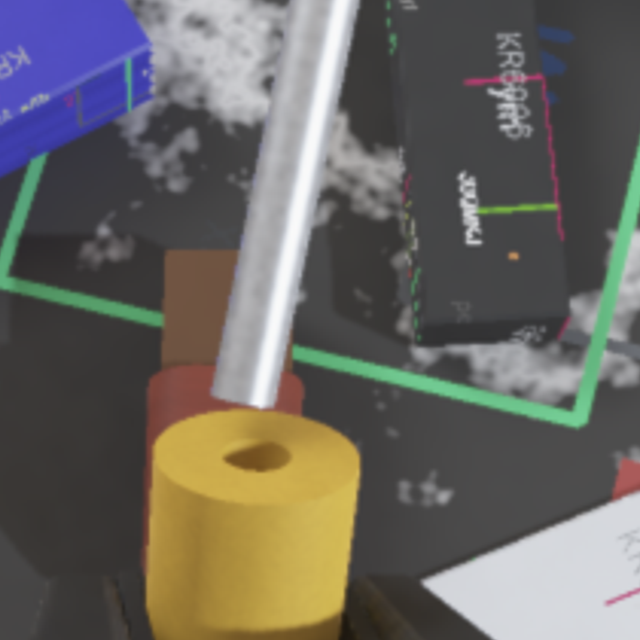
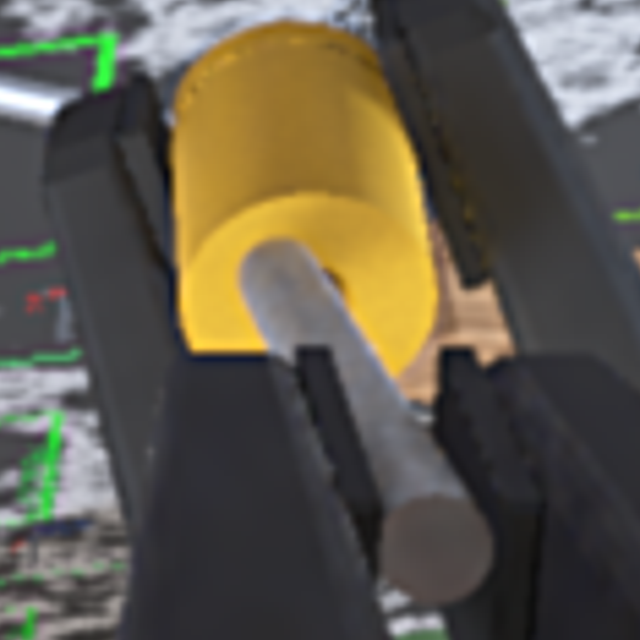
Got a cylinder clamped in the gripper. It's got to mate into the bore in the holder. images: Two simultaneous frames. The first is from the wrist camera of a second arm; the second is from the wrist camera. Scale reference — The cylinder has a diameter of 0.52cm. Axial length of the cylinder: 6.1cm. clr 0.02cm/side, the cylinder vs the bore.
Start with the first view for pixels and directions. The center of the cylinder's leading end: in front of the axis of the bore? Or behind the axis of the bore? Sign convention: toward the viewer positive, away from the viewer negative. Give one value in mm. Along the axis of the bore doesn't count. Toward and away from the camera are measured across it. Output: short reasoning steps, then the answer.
The first view: leading end at [242, 400], bore at [256, 455]
The second view: leading end at [277, 277], bore at [308, 303]
Let g be the gap along the axis, d the offset away from the first view's camera, and s the offset to the right in the first view
s ≈ -1.5 mm
In the first view it looks 4.3 mm out along the axis: 0.89 g + 0.46 d = 4.3
In the second view it looks -1.9 mm out along the axis: 0.55 g - 0.83 d - 0.05 s = -1.9
Solving: g = 2.7 mm, d = 4.2 mm
Answer: -4.2
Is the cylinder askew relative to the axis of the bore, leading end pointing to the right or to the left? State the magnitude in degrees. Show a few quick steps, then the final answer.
Leading end at [242, 400]
30 mm back along its center line: [321, 15]
If it were straight, that would be at [273, 20]
The difference has a component of 48.2 px to the right
At about 13.64 px/mm, that's 48.2 / 13.64 = 3.5 mm
Its tail end leans asin(3.5 / 30) = 7° that way, so its leading end points to the left
Answer: Left, 7°
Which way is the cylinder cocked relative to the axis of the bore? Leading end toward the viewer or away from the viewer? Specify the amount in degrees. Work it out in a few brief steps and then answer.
If it were straight, the cylinder would be seen about 65° from end-on
It's seen about 85° from end-on
Its tail end leans 85 - 65 = 20° away from the viewer, so its leading end points toward the viewer
Answer: Toward, 20°
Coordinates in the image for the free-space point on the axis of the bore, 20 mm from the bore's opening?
[277, 212]
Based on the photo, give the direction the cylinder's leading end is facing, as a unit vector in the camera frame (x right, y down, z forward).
[-0.16, 0.96, 0.24]
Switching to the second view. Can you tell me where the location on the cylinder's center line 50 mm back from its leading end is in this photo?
[396, 483]
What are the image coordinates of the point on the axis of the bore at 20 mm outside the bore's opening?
[329, 487]
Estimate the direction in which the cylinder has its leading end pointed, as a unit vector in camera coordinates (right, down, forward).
[0.01, -0.23, 0.97]
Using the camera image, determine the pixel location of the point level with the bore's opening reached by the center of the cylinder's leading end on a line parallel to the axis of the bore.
[275, 253]
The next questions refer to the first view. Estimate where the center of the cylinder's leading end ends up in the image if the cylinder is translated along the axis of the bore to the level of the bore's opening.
[239, 430]
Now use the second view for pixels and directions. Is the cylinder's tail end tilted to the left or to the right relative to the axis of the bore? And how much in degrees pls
Right, 5°
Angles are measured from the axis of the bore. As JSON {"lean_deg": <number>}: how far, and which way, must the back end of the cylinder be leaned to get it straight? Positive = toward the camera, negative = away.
{"lean_deg": -21}
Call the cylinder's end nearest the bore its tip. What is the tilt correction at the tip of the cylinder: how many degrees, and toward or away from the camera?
21° toward the camera
